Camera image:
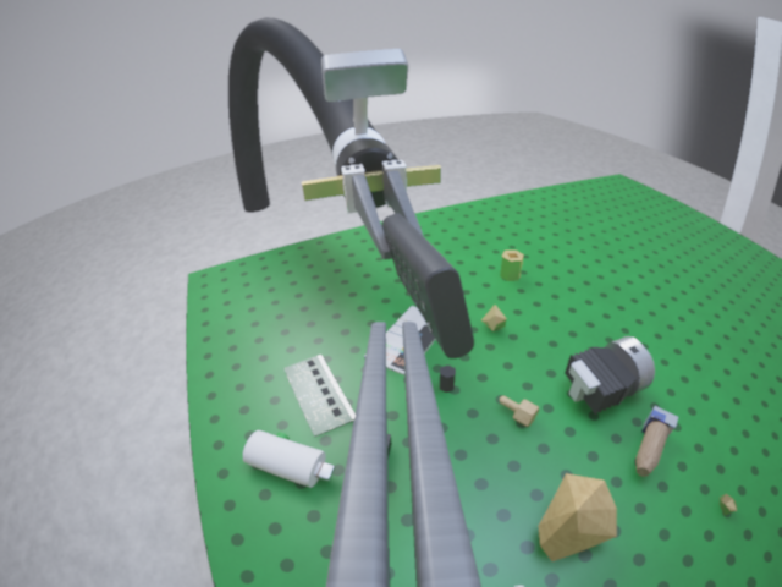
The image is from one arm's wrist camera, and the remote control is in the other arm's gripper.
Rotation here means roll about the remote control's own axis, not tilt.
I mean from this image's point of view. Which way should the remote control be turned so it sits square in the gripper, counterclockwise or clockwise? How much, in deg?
Clockwise, 12°

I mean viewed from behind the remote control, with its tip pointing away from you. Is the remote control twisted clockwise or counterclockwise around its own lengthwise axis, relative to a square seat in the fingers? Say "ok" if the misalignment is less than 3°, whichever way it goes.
Clockwise

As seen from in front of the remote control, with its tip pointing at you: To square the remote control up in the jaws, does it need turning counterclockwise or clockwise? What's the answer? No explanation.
Clockwise

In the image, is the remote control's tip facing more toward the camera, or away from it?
Toward

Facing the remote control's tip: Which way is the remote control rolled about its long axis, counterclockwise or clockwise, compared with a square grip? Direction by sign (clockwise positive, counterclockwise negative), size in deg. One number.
-12
